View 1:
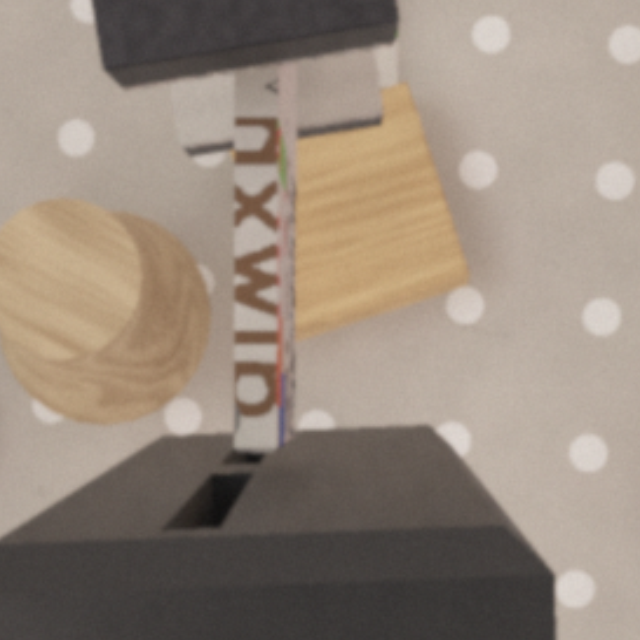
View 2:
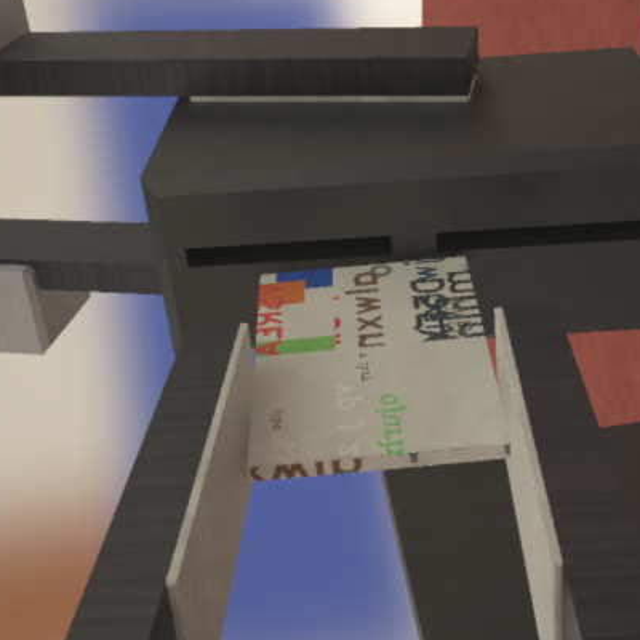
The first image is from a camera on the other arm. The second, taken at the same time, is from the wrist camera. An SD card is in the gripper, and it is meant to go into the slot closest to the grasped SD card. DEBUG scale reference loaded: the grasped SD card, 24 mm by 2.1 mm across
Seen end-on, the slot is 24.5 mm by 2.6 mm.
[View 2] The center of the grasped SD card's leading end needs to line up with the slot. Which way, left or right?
left

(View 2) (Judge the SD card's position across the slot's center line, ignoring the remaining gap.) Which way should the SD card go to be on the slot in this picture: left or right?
left

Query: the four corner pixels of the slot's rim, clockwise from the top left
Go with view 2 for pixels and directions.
(184,248), (391,235), (392,254), (188,267)

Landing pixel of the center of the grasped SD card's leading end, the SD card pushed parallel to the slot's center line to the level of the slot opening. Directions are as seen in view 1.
(269,477)

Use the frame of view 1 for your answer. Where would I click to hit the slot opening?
(215,496)

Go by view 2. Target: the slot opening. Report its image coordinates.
(288,251)

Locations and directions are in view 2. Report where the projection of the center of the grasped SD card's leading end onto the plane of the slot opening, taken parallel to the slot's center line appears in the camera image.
(363,264)

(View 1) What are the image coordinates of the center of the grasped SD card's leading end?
(268,445)

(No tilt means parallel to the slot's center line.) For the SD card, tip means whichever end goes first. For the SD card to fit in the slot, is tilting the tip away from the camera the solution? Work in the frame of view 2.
Yes

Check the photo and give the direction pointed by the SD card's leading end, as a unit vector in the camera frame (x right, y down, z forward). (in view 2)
[-0.05, -0.49, 0.87]

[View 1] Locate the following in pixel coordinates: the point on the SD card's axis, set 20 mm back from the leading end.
(269,81)

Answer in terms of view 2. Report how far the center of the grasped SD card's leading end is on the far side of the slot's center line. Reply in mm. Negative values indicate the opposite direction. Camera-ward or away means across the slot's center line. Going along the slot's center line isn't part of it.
0.9

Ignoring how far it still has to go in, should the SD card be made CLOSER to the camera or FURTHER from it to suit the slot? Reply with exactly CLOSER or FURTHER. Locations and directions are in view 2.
CLOSER

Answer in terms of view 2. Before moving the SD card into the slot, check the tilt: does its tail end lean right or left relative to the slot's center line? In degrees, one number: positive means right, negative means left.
4

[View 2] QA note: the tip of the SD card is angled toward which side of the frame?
Left

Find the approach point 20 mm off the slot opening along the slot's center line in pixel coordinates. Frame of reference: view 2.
(273,347)

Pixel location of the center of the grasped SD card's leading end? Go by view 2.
(363,272)

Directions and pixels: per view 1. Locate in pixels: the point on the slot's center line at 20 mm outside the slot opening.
(193,91)

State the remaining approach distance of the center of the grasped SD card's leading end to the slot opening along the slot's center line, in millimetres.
1.8 mm

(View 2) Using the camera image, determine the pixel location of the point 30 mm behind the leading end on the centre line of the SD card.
(378,447)

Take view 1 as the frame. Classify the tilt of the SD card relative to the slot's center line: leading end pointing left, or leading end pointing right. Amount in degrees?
left, 3°
